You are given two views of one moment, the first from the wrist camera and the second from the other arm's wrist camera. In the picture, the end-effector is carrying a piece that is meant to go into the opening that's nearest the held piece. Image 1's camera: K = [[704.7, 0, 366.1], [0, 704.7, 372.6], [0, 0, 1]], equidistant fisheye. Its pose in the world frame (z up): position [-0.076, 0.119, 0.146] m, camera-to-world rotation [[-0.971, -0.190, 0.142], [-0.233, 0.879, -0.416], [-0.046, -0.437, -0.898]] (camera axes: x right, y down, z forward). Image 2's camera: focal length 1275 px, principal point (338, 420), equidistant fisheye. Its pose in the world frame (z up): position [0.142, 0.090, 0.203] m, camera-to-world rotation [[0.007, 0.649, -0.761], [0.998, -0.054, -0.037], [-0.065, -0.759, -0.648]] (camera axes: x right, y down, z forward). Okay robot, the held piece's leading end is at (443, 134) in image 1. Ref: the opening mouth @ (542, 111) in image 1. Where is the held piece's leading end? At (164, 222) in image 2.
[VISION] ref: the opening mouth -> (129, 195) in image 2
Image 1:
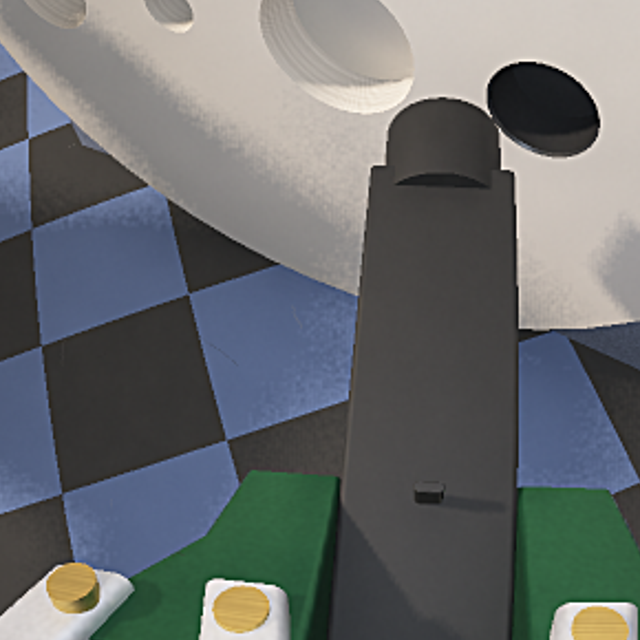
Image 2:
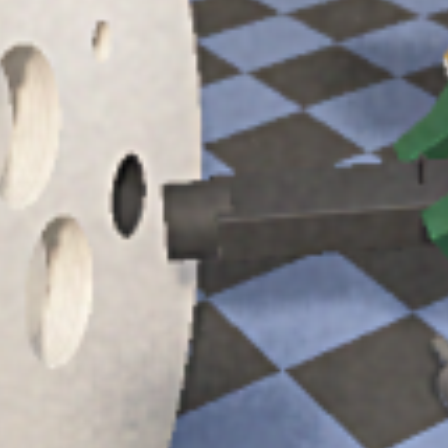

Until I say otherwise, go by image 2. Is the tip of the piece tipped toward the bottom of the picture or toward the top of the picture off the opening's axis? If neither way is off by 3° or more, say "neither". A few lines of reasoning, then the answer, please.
Tip at (164, 222)
50 mm back along its center line: (419, 202)
If it were straight, that would be at (420, 242)
The difference has a component of 40.2 px toward the top of the picture
At about 5.27 px/mm, that's 40.2 / 5.27 = 7.6 mm
Its tail end leans asin(7.6 / 50) = 9° that way, so its tip points toward the bottom of the picture
Final answer: down
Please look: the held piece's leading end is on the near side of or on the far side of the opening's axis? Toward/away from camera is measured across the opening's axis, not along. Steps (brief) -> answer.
Image 2: tip at (164, 222), opening at (129, 195)
Image 1: tip at (443, 134), opening at (542, 111)
Let g be the gap along the axis, d the offset away from image 2's camera, and s the offset downward in image 2
s ≈ 5.0 mm
In image 2 it looks 7.1 mm out along the axis: 0.92 g + 0.4 d = 7.1
In image 1 it looks -10.1 mm across the axis (right is positive): 0.94 d - 0.34 s = -10.1
Solving: g = 11.6 mm, d = -8.9 mm
Final answer: near side
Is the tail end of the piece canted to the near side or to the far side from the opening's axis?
far side
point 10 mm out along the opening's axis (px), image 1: (517, 155)
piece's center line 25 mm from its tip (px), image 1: (438, 295)
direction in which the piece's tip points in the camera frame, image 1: [0.08, -0.93, 0.37]
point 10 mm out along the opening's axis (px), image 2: (175, 198)
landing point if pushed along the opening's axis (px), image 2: (109, 219)
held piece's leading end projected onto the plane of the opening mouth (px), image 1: (476, 85)
